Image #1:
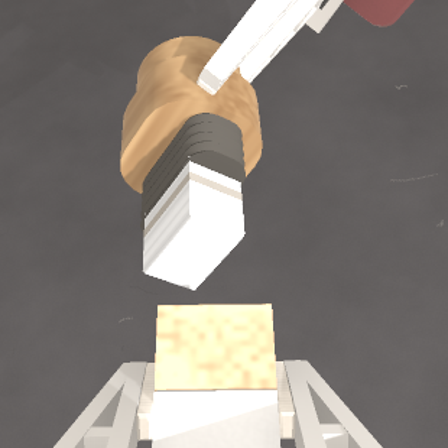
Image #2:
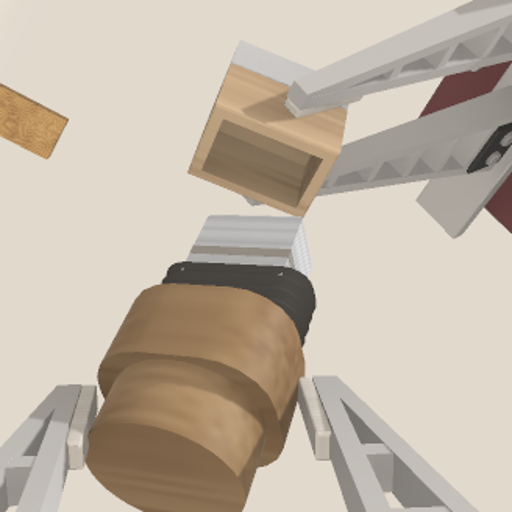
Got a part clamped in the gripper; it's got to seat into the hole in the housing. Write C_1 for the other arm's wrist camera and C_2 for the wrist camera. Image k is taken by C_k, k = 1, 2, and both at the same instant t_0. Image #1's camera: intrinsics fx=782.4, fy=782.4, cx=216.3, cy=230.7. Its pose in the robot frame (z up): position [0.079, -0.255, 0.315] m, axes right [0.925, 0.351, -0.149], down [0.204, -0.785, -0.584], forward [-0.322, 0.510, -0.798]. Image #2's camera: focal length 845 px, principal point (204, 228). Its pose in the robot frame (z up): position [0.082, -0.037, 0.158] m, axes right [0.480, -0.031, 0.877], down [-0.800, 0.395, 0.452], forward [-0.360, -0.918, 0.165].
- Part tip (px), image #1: (192, 256)
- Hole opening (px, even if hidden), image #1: (215, 341)
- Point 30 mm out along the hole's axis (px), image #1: (213, 212)
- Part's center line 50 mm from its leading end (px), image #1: (189, 93)
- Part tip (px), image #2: (261, 238)
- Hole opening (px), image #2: (260, 164)
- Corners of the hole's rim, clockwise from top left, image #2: (223, 118), (323, 159), (295, 208), (201, 170)
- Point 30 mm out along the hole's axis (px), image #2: (231, 267)
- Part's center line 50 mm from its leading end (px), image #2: (172, 452)
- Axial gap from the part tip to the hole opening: 16 mm
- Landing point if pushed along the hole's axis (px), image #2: (274, 187)
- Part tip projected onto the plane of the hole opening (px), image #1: (191, 329)
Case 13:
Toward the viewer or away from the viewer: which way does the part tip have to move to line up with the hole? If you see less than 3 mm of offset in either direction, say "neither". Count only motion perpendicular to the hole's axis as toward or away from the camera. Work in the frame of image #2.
Toward
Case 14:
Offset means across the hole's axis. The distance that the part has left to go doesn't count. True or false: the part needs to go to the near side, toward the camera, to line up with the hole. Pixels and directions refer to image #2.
True
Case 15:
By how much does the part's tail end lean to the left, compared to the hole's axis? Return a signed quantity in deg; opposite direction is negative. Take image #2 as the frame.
6
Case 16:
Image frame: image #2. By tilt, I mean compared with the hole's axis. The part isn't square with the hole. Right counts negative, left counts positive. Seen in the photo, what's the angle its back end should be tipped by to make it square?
-6°
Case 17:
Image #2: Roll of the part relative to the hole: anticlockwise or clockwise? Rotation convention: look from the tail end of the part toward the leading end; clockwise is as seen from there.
Anticlockwise
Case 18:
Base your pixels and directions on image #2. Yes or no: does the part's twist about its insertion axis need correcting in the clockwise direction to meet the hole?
Yes
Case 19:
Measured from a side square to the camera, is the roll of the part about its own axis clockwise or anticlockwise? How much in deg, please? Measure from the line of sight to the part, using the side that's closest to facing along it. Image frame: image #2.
Anticlockwise, 27°
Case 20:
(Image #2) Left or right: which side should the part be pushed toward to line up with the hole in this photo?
left
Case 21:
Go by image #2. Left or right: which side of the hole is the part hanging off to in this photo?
right
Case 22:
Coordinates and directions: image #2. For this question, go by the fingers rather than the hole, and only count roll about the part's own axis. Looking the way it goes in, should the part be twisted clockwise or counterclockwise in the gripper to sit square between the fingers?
It should be twisted clockwise in the gripper.
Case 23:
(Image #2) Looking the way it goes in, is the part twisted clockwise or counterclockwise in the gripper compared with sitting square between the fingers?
It's twisted counterclockwise in the gripper.
